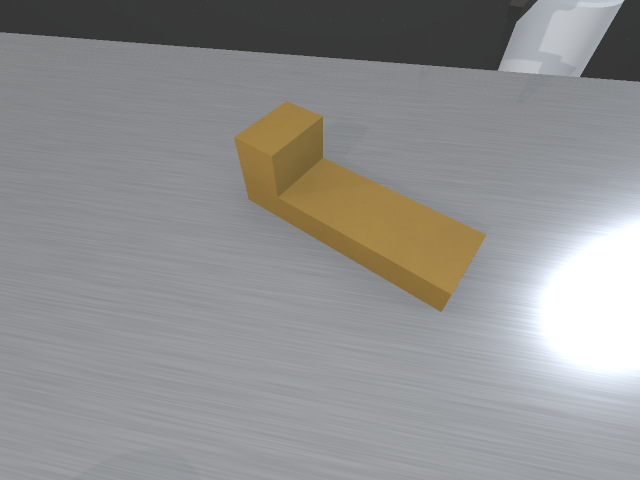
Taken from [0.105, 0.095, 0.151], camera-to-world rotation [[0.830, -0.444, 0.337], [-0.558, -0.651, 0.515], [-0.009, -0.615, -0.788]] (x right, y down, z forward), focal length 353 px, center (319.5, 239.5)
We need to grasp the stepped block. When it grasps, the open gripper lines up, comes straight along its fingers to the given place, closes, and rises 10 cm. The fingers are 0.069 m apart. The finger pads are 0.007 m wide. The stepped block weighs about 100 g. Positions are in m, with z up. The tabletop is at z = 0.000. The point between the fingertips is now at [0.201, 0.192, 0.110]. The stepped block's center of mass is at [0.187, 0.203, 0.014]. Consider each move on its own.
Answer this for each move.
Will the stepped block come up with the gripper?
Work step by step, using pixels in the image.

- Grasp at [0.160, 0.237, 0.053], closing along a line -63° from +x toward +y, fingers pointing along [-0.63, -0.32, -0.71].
Open fingertips: [196, 102] and [314, 142]
Their height above the table: 0.053 m
Way in: clear.
Between the pads: nothing. They close 0.009 m short of it.
Answer: No.

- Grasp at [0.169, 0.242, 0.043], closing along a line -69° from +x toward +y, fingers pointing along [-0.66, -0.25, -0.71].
Open fingertips: [218, 106] and [320, 151]
Their height above the table: 0.043 m
Way in: clear.
The fingers overlap it by 0.005 m from their tips.
Width at the pads: 0.025 m
Once gripped, the pads press on it head-on.
Weight: about 100 g
Center of mass: [336, 198]
The pads can hold that.
Answer: Yes.

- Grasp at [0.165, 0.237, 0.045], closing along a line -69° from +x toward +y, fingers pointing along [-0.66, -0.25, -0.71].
Open fingertips: [215, 110] and [319, 157]
Their height above the table: 0.045 m
Way in: clear.
The fingers overlap it by 0.003 m from their tips.
Width at the pads: 0.025 m
Once gripped, the pads press on it head-on.
Weight: about 100 g
Center of mass: [336, 198]
The pads can hold that.
Answer: Yes.

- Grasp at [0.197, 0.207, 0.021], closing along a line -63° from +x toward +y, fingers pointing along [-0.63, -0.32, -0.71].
Open fingertips: [293, 158] and [408, 200]
Their height above the table: 0.021 m
Way in: a finger hits the stepped block at [300, 113].
Answer: No.

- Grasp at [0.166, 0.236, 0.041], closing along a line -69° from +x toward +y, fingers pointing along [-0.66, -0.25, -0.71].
Open fingertips: [218, 118] and [321, 165]
Their height above the table: 0.041 m
Way in: clear.
The fingers overlap it by 0.008 m from their tips.
Width at the pads: 0.025 m
Once gripped, the pads press on it head-on.
Weight: about 100 g
Center of mass: [336, 198]
The pads can hold that.
Answer: Yes.

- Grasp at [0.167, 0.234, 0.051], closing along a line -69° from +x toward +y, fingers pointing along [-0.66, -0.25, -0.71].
Open fingertips: [218, 101] and [326, 149]
Their height above the table: 0.051 m
Way in: clear.
Between the pads: nothing. They close 0.005 m to the side of it.
Answer: No.
